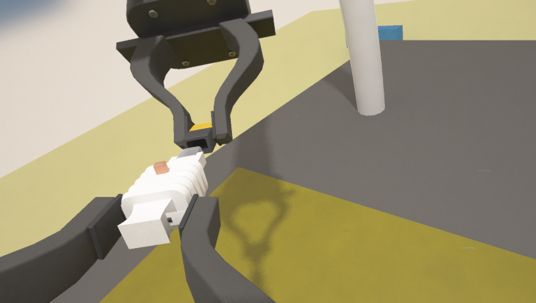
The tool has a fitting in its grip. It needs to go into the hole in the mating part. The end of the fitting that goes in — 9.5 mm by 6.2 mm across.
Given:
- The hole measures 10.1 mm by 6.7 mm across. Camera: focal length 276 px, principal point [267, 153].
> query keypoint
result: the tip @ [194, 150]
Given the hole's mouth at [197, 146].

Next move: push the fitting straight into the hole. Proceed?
Yes. It's lined up and straight, so push it straight in.

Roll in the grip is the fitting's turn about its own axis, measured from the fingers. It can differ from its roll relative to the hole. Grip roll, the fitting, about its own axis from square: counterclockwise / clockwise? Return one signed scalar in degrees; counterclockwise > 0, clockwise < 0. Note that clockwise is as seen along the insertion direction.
10
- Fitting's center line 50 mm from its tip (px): [158, 211]
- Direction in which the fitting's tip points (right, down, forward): [0.00, -0.40, 0.92]
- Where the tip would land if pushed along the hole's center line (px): [197, 146]
